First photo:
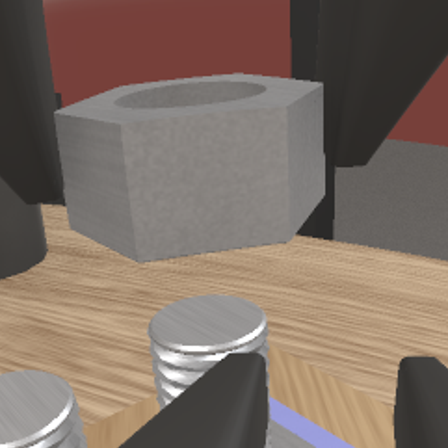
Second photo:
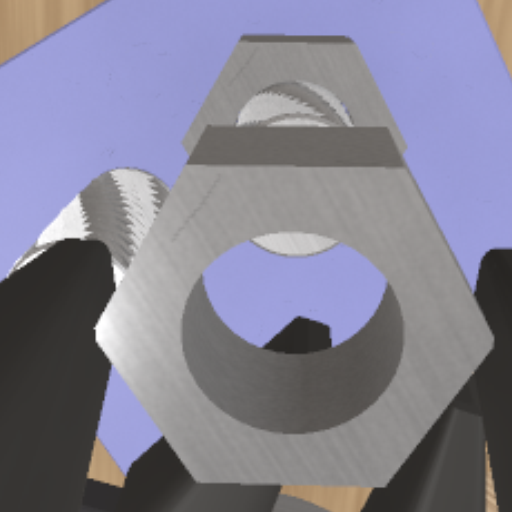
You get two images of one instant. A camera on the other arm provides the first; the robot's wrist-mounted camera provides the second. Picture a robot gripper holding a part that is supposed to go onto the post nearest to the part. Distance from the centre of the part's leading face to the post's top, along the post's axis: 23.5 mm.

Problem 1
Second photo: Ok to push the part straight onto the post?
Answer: No. Shift the part 0.5 mm to the right and 5.4 mm toward the top of the picture. Then guide it straight on.
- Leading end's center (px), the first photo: (199, 210)
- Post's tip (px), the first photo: (207, 318)
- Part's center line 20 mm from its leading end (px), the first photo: (190, 95)
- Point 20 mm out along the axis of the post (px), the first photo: (199, 220)
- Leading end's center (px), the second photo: (294, 271)
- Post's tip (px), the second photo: (296, 188)
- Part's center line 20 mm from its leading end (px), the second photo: (292, 336)
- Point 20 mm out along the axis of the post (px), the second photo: (298, 224)
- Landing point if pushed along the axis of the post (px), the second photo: (293, 222)
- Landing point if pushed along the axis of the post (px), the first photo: (208, 331)

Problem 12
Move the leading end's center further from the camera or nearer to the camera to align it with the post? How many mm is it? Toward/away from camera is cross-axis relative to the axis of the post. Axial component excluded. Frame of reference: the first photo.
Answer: Further, 5.4 mm

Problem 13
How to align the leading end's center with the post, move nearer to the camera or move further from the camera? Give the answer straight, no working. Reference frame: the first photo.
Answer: Further

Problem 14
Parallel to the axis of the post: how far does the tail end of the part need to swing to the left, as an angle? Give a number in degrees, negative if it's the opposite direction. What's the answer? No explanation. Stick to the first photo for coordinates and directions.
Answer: -1

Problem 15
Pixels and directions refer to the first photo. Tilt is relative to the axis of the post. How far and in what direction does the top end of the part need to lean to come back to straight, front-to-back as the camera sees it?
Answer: 2° away from the camera

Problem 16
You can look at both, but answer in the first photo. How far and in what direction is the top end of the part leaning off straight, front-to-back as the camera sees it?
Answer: 2° toward the camera
